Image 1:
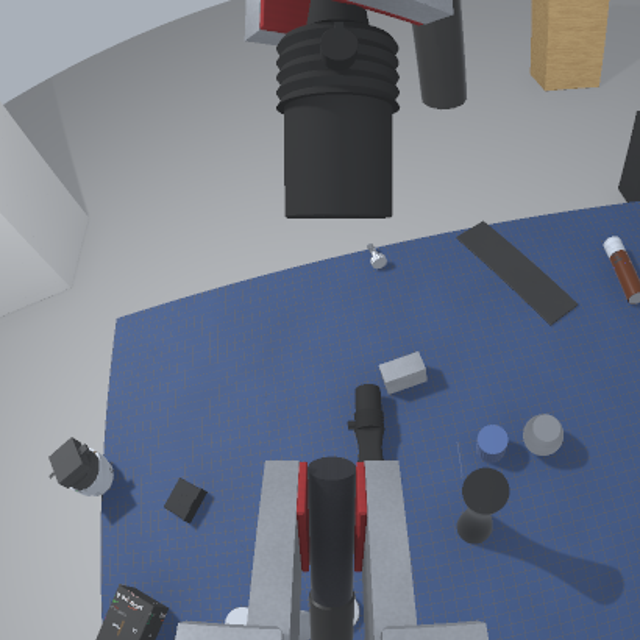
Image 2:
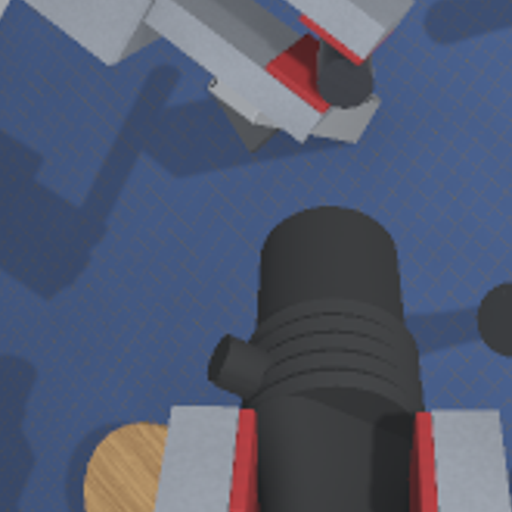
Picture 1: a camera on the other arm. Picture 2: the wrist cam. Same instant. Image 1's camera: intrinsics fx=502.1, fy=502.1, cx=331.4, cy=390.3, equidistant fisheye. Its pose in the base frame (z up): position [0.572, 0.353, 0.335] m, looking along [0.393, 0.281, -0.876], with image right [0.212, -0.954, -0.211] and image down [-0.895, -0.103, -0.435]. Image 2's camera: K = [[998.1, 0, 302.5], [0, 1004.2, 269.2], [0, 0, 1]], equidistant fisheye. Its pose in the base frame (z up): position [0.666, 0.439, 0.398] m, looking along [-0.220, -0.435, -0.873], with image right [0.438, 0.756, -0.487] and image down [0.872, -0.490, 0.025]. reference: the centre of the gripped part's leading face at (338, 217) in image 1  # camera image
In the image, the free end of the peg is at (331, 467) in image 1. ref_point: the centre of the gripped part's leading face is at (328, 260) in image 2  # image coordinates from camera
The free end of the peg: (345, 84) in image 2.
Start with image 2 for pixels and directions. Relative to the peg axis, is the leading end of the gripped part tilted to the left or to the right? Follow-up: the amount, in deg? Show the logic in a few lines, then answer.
Leading end at (328, 260)
30 mm back along its center line: (332, 417)
If it were straight, that would be at (324, 415)
The difference has a component of 8.0 px to the right
At about 8.2 px/mm, that's 8.0 / 8.2 = 1.0 mm
Its tail end leans asin(1.0 / 30) = 2° that way, so its leading end points to the left
=> 2 degrees left
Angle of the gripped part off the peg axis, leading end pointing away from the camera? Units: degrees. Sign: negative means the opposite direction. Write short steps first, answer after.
Leading end at (328, 260)
30 mm back along its center line: (332, 417)
If it were straight, that would be at (324, 415)
The difference has a component of 2.3 px further from the camera
At about 5.55 px/mm, that's 2.3 / 5.55 = 0.4 mm
Its tail end leans asin(0.4 / 30) = 1° that way, so its leading end points nearer to the camera
=> -1
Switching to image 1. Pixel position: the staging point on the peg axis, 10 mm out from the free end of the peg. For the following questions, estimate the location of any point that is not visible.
(331, 426)
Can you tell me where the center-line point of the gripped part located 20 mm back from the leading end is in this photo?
(338, 112)
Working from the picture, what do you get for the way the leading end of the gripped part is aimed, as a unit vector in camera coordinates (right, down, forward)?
[0.01, 0.95, 0.31]
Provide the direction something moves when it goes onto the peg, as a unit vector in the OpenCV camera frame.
[0.00, 0.94, 0.34]
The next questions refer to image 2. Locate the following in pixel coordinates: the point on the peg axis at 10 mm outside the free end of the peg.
(345, 111)
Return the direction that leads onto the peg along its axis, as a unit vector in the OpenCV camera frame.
[0.04, -0.63, 0.77]
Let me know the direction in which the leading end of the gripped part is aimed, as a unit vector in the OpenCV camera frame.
[0.00, -0.64, 0.77]
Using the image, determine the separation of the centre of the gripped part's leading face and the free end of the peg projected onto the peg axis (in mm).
52.5
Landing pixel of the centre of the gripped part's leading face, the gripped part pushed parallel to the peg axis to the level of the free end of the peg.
(333, 84)
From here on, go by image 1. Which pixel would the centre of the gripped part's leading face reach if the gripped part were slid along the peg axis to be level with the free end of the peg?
(337, 472)
